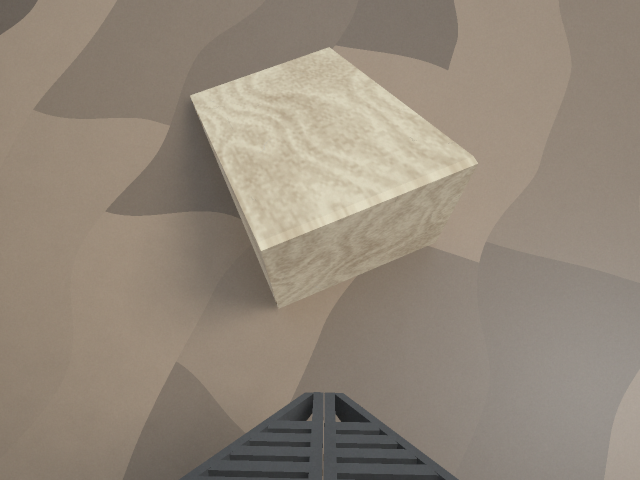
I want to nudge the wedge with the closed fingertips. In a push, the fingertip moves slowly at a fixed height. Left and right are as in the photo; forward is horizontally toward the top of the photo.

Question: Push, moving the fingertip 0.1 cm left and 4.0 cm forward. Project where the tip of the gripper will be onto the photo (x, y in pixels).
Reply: (320, 213)

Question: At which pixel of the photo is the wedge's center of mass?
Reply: (320, 171)

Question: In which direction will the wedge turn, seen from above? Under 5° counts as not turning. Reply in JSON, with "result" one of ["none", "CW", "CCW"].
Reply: {"result": "none"}

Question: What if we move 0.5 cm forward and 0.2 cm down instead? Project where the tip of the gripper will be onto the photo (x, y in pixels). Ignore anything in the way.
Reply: (324, 377)

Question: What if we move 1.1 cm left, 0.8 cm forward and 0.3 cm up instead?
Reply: (268, 358)

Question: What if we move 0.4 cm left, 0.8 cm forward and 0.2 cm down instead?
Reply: (302, 362)

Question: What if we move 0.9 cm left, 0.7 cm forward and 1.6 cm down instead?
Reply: (286, 375)
